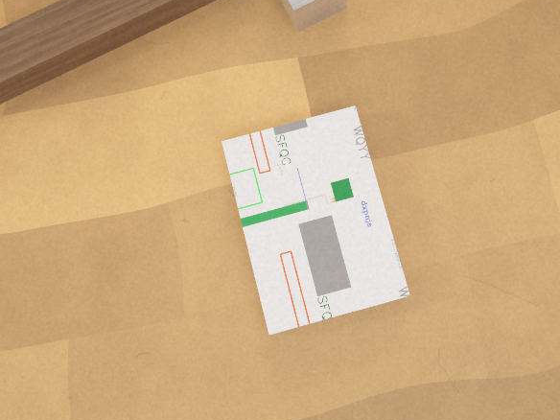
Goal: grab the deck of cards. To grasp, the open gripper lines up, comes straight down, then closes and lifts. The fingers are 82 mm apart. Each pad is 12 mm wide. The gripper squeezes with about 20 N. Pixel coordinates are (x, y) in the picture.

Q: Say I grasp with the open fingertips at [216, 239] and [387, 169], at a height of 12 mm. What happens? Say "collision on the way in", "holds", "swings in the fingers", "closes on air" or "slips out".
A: holds
